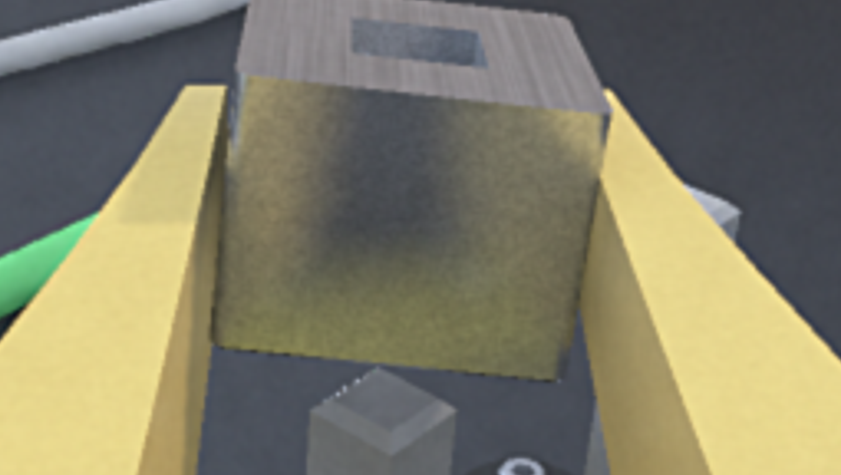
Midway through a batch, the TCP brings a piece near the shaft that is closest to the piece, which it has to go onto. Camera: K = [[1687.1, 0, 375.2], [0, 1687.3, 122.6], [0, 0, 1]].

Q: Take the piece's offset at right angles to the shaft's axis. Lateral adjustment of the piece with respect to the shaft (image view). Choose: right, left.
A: Right
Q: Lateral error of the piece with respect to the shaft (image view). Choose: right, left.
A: Left
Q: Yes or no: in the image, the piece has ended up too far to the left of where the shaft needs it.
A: Yes
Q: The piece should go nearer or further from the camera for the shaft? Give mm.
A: Nearer, 1 mm.
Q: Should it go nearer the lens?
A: Yes
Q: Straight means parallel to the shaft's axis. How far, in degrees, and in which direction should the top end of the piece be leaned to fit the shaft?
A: 3° to the left
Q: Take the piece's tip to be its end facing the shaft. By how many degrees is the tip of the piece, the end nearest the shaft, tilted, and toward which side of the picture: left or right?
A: 3° to the left
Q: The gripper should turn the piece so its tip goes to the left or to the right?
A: So the tip goes to the right.
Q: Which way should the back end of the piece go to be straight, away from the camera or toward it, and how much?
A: Toward the camera, 8 degrees.
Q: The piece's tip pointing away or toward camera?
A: toward
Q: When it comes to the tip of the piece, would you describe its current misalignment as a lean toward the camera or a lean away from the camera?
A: Toward
